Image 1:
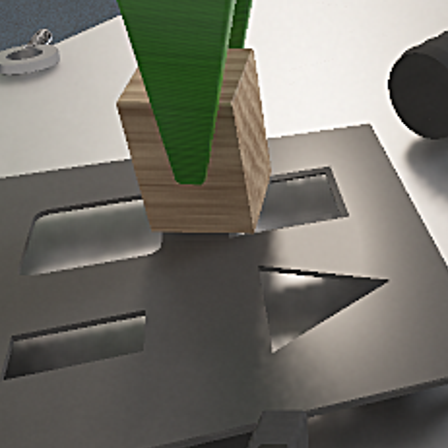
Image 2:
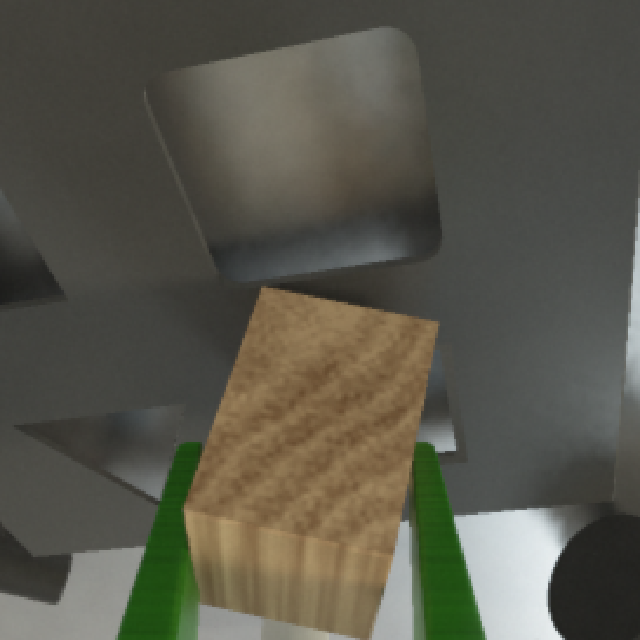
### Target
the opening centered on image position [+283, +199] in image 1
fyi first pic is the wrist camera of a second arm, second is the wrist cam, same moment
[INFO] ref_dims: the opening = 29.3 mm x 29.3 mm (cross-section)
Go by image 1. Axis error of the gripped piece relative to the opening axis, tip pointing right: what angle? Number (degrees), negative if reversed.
0
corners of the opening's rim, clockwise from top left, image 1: (229, 185), (324, 169), (341, 214), (236, 232)
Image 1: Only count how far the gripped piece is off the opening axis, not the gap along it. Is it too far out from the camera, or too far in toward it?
Too far in toward the camera, 1.2 mm.
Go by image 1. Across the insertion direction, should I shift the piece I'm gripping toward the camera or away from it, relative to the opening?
I should shift it away from the camera.
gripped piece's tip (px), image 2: (343, 362)
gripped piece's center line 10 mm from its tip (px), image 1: (209, 173)
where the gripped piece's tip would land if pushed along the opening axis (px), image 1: (217, 212)
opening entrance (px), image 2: (371, 418)
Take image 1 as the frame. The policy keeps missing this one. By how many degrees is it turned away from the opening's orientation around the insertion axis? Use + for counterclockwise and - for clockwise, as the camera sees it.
-17°
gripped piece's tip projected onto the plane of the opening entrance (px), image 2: (344, 346)
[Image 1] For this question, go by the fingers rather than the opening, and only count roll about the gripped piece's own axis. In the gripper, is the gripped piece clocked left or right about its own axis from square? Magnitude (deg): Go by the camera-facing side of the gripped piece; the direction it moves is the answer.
4° left
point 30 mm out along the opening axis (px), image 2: (370, 555)
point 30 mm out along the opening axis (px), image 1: (269, 105)
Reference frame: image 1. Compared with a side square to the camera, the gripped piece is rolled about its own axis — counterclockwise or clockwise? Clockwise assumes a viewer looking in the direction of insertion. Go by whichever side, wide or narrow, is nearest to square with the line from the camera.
clockwise
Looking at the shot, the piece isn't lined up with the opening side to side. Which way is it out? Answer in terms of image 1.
Left
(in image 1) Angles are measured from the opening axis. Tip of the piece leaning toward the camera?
No
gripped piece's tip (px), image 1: (214, 201)
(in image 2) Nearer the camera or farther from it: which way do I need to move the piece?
Farther from it.
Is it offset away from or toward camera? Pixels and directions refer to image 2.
Toward
